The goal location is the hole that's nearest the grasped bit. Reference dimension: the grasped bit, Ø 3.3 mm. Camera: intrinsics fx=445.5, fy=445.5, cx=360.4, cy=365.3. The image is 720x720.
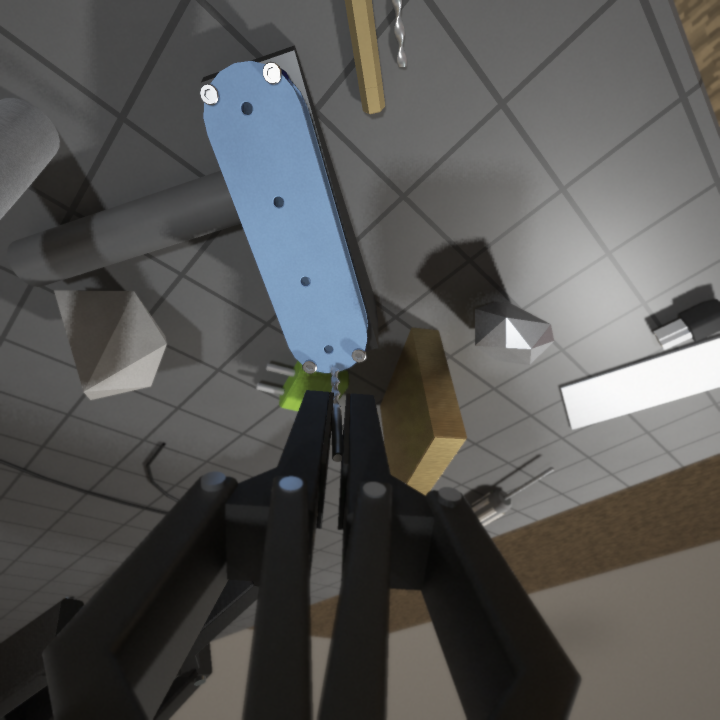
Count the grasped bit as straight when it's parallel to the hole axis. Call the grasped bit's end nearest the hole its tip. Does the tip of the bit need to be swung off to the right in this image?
Yes.

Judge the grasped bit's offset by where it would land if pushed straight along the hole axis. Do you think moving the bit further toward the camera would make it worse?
No

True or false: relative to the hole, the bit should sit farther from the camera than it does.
False

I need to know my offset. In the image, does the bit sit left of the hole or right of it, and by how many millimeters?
Right of it, 4 mm

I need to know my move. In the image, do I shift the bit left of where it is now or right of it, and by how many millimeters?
Left of it, 4 mm

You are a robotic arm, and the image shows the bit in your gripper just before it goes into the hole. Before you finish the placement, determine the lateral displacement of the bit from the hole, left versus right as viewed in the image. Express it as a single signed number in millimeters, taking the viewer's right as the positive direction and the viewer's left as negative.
+4 mm
